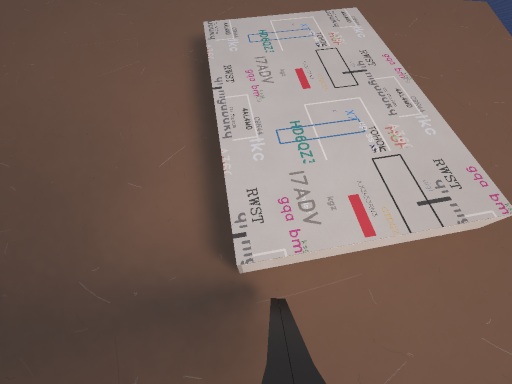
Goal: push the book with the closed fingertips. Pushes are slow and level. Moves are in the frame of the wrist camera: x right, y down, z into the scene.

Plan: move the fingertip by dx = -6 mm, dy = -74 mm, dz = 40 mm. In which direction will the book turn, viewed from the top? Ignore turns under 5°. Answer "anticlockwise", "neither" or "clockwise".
clockwise
